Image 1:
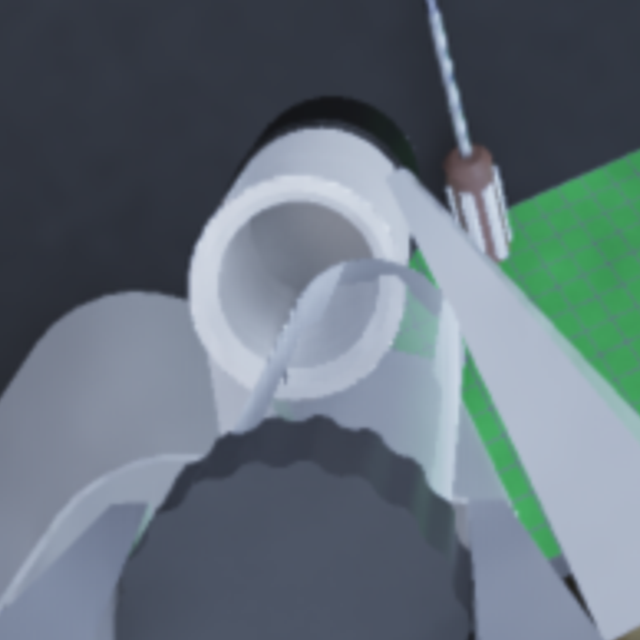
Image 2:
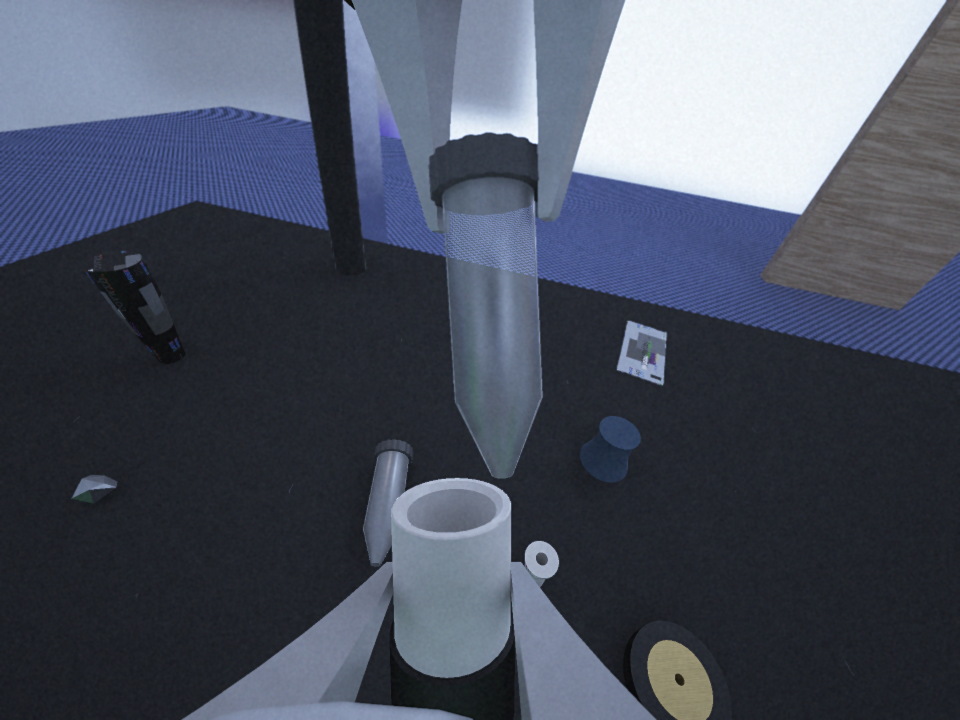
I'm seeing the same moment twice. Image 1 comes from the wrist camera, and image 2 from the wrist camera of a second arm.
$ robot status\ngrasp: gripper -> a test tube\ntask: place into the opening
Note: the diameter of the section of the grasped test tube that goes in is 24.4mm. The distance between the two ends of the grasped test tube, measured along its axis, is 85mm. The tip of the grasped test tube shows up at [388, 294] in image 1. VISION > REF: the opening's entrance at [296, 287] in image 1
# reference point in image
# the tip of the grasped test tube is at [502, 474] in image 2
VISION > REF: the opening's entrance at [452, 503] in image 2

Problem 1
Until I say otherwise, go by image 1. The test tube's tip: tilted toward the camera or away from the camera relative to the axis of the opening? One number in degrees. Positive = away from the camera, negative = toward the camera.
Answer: -1

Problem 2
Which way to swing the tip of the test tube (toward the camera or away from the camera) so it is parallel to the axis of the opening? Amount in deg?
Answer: 1° away

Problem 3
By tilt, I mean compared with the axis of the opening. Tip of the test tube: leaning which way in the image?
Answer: Right

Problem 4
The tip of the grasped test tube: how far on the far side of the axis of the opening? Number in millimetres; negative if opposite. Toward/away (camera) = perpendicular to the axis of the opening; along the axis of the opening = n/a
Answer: -6.2
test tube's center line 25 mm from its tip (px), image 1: [370, 360]
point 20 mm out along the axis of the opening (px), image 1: [280, 333]
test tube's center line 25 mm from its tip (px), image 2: [497, 387]
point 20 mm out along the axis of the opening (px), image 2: [451, 438]
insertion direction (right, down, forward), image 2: [0.00, 0.99, 0.10]
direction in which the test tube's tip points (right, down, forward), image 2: [0.05, 1.00, 0.08]
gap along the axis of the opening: 11.2 mm
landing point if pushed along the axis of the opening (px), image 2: [502, 511]
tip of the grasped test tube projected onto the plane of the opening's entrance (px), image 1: [391, 271]
